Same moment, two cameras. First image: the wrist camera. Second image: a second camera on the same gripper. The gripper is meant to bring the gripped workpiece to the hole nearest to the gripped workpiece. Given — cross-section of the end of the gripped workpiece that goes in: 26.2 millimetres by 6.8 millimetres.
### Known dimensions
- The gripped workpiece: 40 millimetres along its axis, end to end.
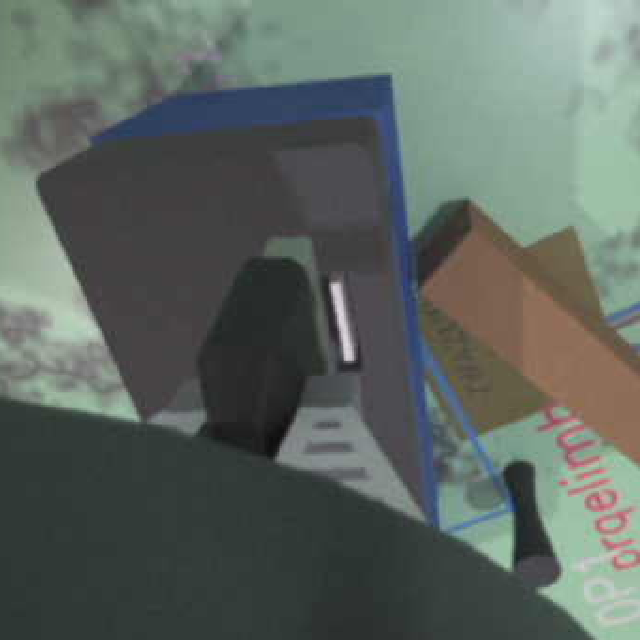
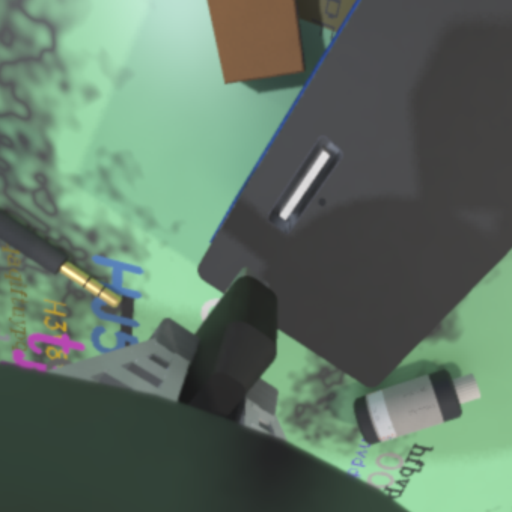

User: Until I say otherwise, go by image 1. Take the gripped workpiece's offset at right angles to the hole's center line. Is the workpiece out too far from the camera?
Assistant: No
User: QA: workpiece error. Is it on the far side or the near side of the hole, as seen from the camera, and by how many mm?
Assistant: Near side, 23.8 mm
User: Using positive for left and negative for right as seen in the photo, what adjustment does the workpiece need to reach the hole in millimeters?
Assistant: -7.8 mm
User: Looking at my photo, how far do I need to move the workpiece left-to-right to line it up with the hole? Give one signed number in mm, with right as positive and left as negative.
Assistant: +7.8 mm
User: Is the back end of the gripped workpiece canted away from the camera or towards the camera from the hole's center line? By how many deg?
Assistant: 4° away
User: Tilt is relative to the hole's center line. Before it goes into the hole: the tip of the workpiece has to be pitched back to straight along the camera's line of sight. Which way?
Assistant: Away from the lens
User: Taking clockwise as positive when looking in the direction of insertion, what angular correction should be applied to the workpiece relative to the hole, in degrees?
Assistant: -3°
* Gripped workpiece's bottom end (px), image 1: [303, 313]
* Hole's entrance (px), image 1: [342, 325]
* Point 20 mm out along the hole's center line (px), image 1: [332, 366]
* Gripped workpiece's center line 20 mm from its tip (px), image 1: [282, 386]
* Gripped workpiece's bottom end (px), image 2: [223, 320]
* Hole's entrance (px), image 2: [303, 187]
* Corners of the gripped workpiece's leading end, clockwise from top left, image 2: [245, 264], [271, 284], [204, 369], [178, 353]
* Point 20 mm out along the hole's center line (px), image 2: [302, 205]
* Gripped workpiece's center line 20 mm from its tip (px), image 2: [213, 362]
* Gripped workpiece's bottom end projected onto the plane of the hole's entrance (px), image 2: [247, 252]
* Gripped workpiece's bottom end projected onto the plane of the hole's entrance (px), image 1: [335, 222]
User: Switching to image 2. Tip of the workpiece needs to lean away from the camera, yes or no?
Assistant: No
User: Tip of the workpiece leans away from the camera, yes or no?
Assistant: Yes
